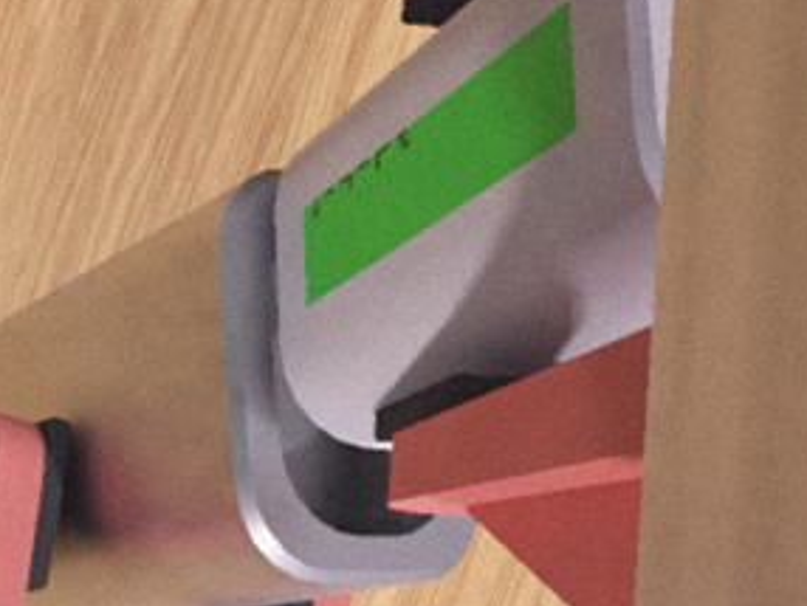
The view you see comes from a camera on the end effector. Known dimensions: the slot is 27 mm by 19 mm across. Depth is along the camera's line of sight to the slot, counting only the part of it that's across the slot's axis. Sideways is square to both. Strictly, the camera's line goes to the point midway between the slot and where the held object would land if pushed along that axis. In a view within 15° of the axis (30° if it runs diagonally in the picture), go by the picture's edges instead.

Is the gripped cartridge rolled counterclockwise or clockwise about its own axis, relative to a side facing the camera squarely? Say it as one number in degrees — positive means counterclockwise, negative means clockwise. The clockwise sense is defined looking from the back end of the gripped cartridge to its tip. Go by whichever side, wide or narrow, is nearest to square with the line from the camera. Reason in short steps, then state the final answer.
Across its tip, its midline runs from [365, 152] to [378, 441]
Square to the camera, that would run from [294, 164] to [448, 423]
So it's rolled about 33° clockwise
=> -33
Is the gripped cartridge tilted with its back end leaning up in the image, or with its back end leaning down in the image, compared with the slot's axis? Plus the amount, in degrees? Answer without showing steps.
6° up
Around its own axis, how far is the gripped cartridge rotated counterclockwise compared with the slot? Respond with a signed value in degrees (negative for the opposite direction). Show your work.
Across its tip, its midline runs from [365, 152] to [378, 441]
Matched to the slot, that would run from [355, 151] to [388, 441]
So it's rolled about 4° clockwise
=> -4
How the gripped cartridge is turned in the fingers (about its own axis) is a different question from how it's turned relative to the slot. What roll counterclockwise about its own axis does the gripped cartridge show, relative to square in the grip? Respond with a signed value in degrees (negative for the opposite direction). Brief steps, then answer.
Across its tip, its midline runs from [365, 152] to [378, 441]
Square in the fingers, that would run from [368, 153] to [375, 440]
So it's rolled about 1° counterclockwise
=> 1
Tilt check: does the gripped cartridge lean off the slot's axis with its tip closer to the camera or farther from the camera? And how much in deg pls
8° farther
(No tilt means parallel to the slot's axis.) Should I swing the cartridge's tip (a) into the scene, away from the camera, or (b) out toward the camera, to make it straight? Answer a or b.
b
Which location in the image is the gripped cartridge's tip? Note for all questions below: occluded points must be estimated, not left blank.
[371, 294]
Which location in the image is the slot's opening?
[363, 376]
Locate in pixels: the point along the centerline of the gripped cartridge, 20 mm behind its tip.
[534, 193]
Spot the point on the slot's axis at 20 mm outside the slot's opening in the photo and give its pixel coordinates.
[559, 309]
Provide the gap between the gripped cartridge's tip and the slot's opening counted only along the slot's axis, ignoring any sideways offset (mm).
2.3
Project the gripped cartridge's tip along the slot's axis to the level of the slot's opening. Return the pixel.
[352, 302]
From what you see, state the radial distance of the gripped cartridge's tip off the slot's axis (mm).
6.3
